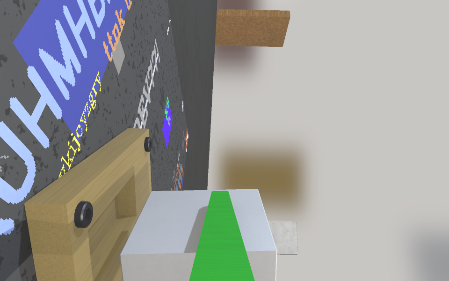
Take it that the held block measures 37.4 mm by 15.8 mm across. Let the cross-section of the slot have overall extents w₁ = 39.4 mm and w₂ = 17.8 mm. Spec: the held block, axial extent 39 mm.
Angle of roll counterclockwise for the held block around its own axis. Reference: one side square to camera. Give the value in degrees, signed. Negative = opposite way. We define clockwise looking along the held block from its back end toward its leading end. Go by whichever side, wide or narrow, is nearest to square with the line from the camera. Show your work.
Across its leading end, its midline runs from (138, 216) to (142, 262)
Square to the camera, that would run from (141, 213) to (138, 267)
So it's rolled about 32° counterclockwise
Final answer: 32

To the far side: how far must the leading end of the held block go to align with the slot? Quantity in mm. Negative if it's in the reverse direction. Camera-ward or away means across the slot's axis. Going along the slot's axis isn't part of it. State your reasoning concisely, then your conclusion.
Leading end at (140, 239), slot at (117, 221)
Gap along the axis ≈ 8.9 mm
Pushed straight in, it lands at (111, 239)
Its miss has a component of 3.7 px to the near side
Scale that way ≈ 1.09 px/mm
Offset = 3.7 / 1.09 = 3.4 mm
Final answer: 3.4

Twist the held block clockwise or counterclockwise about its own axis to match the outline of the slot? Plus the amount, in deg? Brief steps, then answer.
Across its leading end, its midline runs from (138, 216) to (142, 262)
Matched to the slot, that would run from (137, 217) to (142, 261)
So it's rolled about 1° clockwise
Final answer: 1 deg counterclockwise

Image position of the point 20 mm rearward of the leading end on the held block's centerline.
(205, 238)

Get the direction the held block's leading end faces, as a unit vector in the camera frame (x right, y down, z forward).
[-1.00, 0.02, -0.02]

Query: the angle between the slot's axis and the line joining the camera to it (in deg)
71

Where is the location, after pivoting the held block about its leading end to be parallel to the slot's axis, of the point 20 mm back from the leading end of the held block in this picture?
(205, 242)
